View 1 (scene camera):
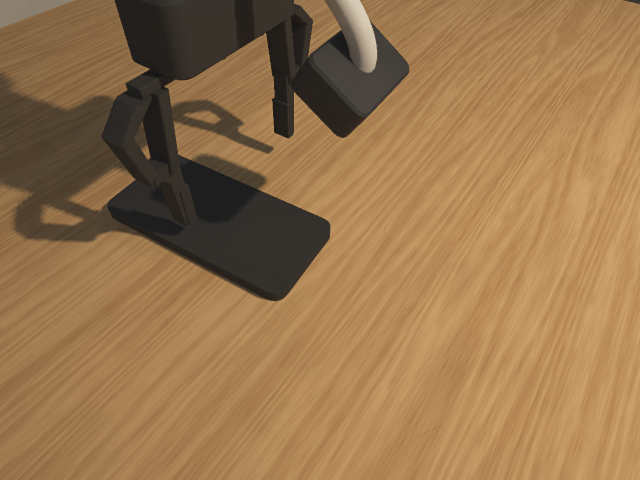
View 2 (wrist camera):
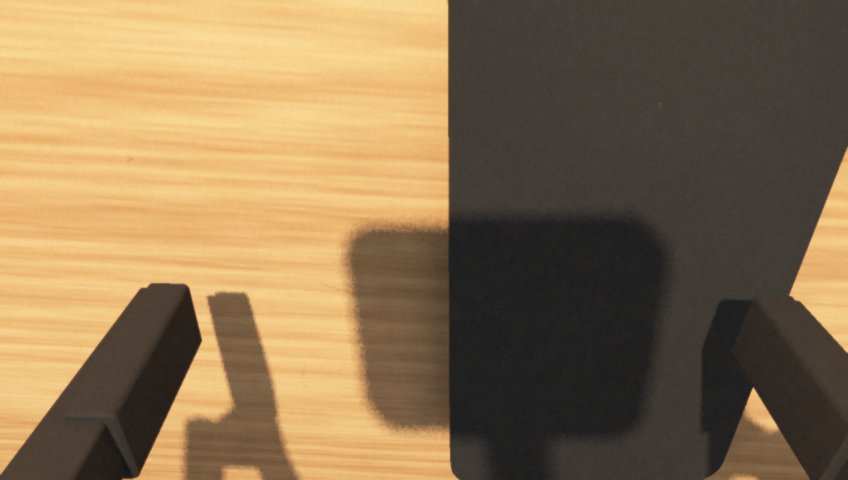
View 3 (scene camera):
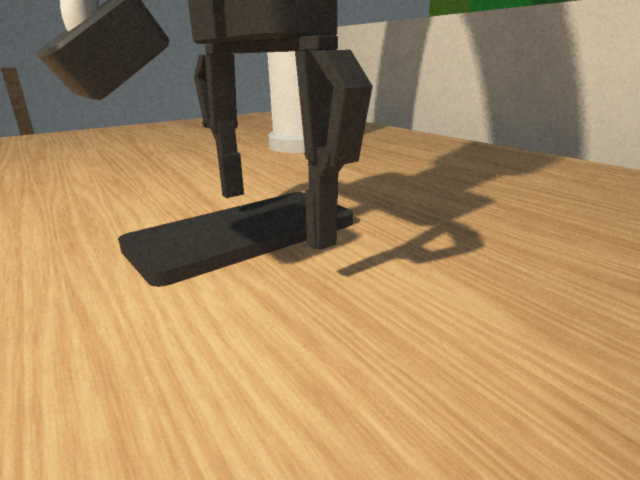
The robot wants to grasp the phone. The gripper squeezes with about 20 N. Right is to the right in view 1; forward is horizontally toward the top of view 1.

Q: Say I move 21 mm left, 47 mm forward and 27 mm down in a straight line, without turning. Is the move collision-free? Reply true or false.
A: false
